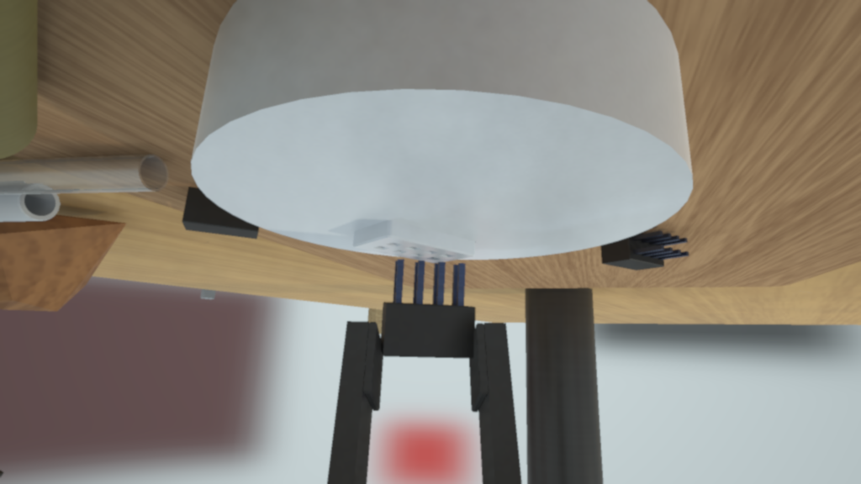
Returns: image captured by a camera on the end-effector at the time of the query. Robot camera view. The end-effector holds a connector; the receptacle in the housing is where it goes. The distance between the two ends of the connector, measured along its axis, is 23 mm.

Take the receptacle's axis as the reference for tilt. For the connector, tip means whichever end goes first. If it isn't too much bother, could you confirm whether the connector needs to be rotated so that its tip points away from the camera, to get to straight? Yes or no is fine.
Yes

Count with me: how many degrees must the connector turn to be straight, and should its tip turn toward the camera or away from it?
6 degrees, away from the camera.

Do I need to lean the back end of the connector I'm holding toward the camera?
Yes.

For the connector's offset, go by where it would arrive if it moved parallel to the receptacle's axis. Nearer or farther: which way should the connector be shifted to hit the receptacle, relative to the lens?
Nearer

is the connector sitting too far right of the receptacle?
yes
